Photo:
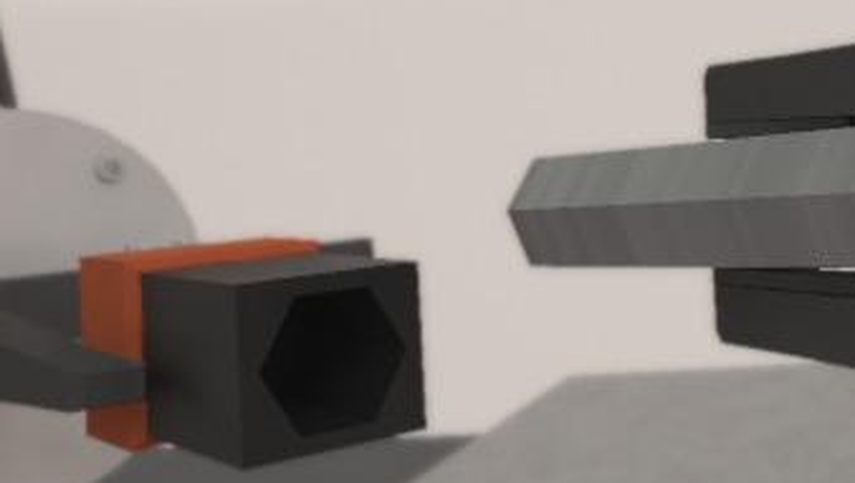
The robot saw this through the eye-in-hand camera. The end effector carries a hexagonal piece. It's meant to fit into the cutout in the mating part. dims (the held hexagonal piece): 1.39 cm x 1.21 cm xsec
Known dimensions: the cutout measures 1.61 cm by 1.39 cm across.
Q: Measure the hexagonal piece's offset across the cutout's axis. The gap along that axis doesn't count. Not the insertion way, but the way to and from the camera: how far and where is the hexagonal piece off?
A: 23.2 mm too far from the camera

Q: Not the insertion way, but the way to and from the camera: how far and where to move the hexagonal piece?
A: 23.2 mm closer to the camera

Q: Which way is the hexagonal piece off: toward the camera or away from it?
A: Away from the camera, 23.2 mm.

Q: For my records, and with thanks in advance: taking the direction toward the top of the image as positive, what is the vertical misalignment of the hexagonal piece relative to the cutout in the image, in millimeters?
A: +17.3 mm

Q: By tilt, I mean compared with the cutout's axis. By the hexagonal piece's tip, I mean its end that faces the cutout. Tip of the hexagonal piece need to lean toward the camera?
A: No

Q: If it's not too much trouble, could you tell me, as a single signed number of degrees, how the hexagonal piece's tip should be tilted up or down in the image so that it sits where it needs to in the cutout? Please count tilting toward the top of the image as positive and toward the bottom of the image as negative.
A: +2°

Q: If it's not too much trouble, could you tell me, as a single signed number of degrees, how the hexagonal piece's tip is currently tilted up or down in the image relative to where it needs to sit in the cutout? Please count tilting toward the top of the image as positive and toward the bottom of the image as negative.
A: -2°

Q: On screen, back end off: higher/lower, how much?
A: Higher, 2°

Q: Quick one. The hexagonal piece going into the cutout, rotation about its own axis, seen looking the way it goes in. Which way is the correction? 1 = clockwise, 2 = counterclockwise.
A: 2

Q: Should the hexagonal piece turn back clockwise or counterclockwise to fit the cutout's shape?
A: counterclockwise
